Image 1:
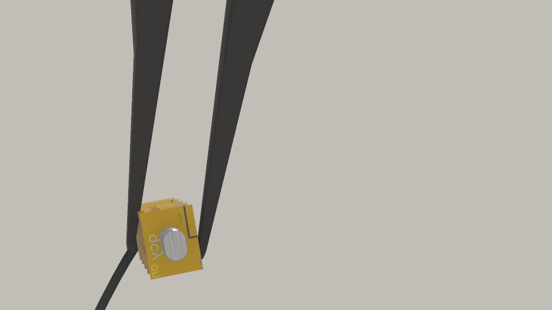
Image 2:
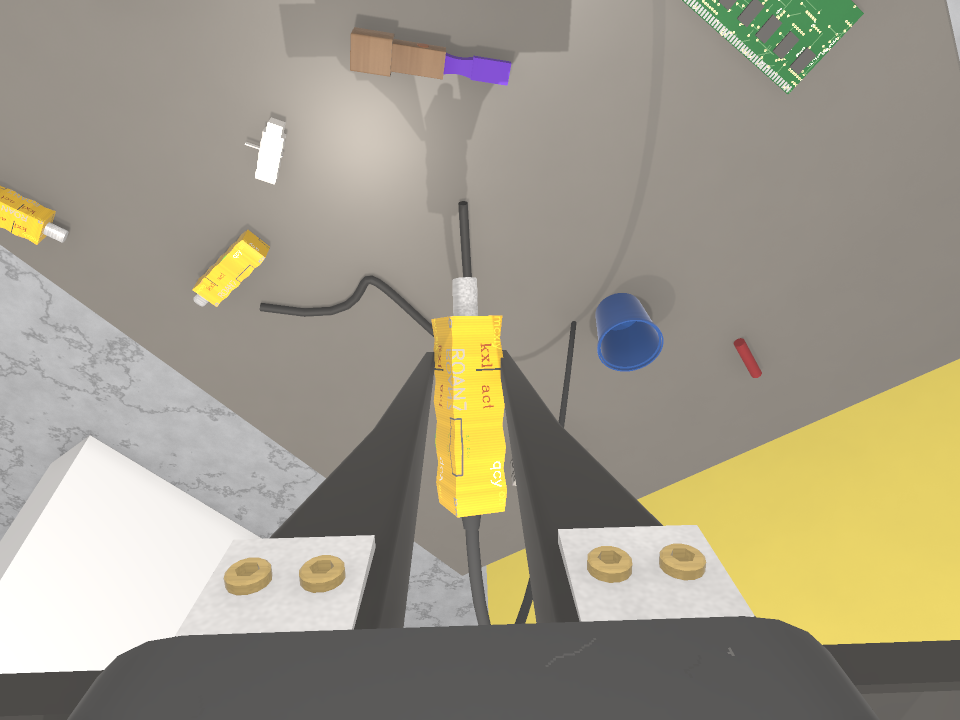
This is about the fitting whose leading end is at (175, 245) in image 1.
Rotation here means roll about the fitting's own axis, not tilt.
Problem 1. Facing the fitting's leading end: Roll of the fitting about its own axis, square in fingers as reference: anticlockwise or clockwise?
Anticlockwise

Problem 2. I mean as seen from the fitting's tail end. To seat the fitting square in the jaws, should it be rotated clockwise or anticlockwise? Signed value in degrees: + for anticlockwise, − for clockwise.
19

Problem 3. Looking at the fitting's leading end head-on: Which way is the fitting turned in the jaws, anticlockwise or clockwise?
Anticlockwise

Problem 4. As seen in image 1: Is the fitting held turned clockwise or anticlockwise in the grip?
Anticlockwise
